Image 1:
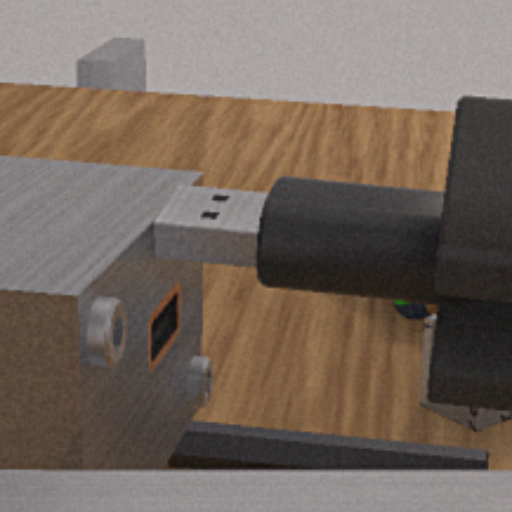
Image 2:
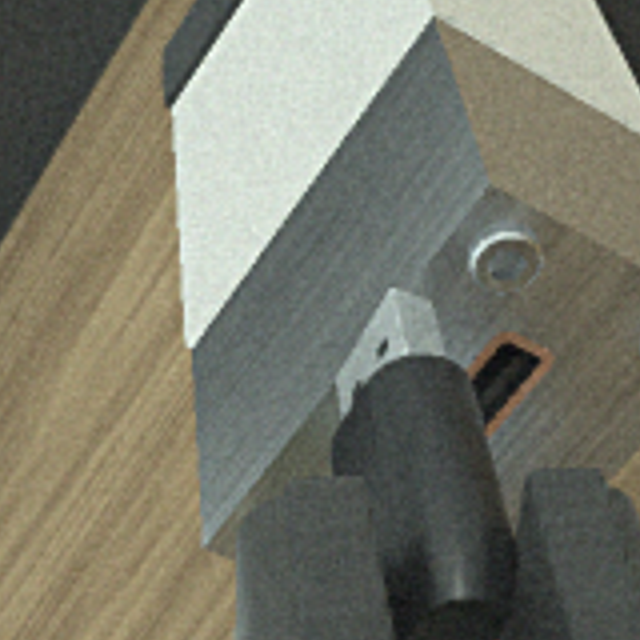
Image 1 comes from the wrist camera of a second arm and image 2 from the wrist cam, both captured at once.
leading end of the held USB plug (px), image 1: (166, 220)
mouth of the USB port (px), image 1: (164, 325)
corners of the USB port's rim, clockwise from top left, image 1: (177, 289), (177, 327), (151, 363), (150, 323)
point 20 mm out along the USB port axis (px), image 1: (331, 341)
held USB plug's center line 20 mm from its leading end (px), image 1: (338, 237)
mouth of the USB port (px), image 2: (487, 393)
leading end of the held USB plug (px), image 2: (382, 340)
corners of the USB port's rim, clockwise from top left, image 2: (504, 339), (544, 359), (470, 445), (431, 426)
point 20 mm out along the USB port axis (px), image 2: (522, 529)
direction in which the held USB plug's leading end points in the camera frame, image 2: [-0.05, -0.64, 0.77]
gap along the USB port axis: 0.0002 m
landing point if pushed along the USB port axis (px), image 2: (382, 339)
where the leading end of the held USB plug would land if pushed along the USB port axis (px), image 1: (165, 220)
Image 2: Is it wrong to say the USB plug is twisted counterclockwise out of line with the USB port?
No
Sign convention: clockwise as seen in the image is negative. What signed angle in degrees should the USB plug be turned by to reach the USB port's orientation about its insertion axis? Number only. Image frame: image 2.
-7
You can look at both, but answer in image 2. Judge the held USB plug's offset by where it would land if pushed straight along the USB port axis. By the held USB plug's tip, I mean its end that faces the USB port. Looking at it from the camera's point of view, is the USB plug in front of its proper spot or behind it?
front
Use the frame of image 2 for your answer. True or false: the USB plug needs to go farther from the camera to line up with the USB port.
True
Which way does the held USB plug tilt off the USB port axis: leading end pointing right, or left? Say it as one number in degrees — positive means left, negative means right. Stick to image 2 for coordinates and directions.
1
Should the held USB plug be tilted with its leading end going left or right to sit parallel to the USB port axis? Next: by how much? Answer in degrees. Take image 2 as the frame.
1° right
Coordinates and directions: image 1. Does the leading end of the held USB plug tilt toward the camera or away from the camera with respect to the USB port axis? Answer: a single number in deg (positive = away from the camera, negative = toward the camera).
0
